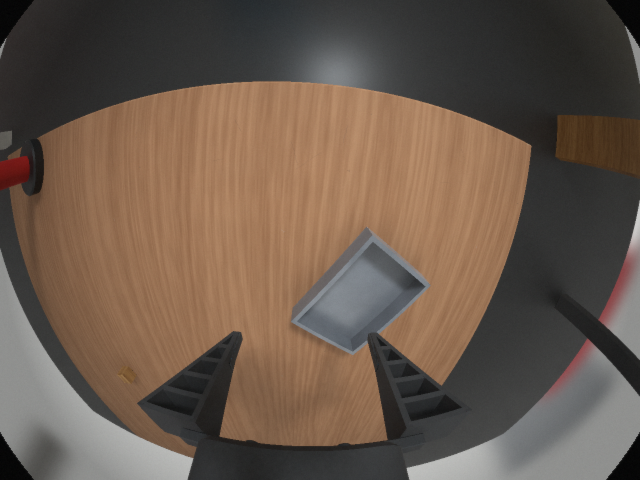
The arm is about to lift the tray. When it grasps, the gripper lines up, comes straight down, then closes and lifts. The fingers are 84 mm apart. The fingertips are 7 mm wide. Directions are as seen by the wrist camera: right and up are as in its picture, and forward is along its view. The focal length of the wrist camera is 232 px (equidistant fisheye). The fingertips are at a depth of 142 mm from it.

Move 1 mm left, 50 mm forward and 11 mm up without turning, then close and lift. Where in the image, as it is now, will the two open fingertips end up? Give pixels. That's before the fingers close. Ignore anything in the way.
(257, 301) and (355, 302)

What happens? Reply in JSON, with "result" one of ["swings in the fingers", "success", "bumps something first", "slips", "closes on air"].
{"result": "closes on air"}

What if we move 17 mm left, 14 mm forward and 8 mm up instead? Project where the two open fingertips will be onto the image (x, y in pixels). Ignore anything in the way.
(225, 316) and (340, 320)

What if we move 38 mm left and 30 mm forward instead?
(211, 317) and (312, 322)
